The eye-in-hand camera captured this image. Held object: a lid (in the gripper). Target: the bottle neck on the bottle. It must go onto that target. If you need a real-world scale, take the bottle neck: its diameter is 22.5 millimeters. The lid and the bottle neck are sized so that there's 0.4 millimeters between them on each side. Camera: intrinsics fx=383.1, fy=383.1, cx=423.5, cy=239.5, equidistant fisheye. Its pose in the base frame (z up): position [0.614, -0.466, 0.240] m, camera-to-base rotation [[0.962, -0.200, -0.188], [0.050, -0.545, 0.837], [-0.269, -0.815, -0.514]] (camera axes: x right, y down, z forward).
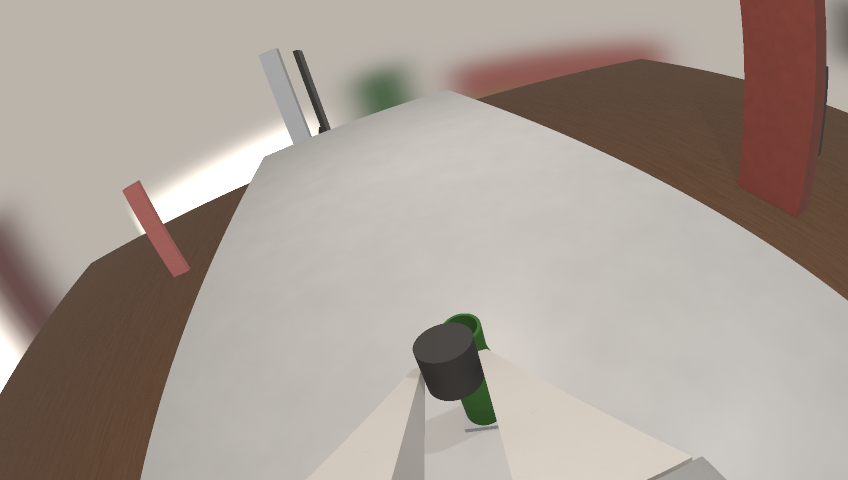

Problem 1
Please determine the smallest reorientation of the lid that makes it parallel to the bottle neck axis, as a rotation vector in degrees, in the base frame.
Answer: [9, 1, 0]
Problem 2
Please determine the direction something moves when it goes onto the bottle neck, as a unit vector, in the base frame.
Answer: [0.00, 0.00, -1.00]
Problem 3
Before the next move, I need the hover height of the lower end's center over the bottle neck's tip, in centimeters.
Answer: 0.42
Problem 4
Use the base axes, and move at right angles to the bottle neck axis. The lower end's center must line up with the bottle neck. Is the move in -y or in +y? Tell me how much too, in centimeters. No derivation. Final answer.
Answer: 3.82 cm +y
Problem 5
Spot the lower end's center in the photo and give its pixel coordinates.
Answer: (455, 379)
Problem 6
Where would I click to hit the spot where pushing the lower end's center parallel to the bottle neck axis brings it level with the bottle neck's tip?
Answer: (457, 384)
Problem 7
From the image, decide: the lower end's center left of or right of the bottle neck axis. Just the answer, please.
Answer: Left
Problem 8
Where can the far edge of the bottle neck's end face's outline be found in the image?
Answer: (455, 314)
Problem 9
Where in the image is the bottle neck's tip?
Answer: (460, 327)
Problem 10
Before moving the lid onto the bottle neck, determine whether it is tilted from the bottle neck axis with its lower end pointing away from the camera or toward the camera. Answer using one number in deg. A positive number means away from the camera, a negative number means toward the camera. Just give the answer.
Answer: -9
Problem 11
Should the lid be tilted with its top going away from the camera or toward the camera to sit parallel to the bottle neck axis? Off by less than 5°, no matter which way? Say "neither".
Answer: Toward
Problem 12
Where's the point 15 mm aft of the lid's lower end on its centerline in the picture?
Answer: (447, 357)
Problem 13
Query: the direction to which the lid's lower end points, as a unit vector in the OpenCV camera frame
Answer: [0.28, 0.88, 0.37]
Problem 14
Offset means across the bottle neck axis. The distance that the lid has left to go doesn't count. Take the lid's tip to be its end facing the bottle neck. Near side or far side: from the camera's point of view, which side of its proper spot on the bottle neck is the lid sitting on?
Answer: Near side
